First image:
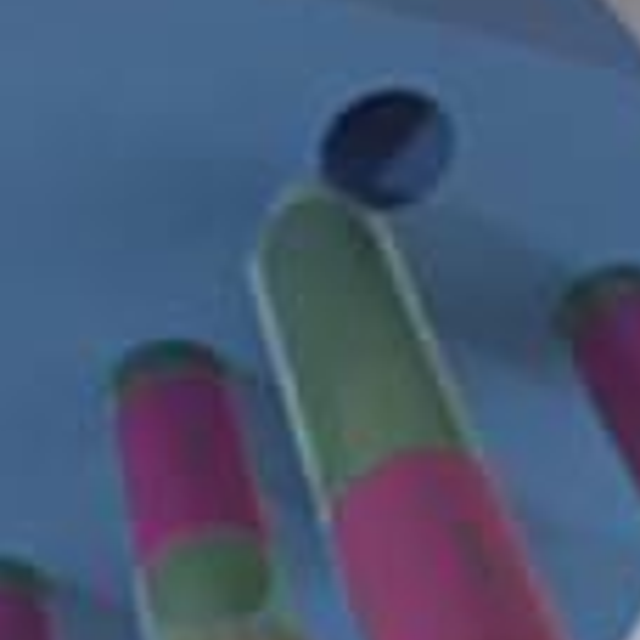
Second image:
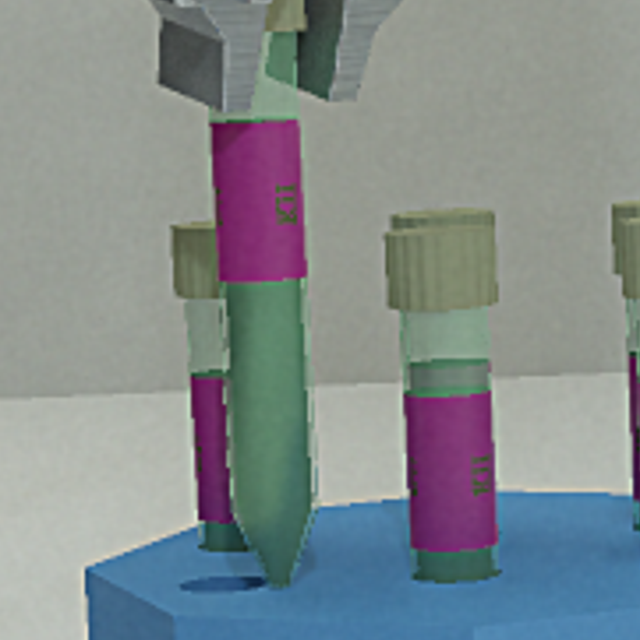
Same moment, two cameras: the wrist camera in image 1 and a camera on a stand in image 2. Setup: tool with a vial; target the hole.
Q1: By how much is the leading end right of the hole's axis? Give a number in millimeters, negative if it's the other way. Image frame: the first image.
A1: -12.1
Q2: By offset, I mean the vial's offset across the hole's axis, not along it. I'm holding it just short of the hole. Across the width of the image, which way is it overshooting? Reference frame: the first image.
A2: To the left.
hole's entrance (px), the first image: (387, 151)
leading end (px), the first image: (296, 191)
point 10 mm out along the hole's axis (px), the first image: (407, 193)
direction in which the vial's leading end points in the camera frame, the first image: [-0.31, -0.68, 0.66]
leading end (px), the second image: (279, 586)
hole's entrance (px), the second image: (224, 584)
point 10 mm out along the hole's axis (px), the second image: (221, 531)
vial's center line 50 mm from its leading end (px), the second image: (265, 319)
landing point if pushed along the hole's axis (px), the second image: (279, 587)
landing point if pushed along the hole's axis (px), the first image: (296, 190)
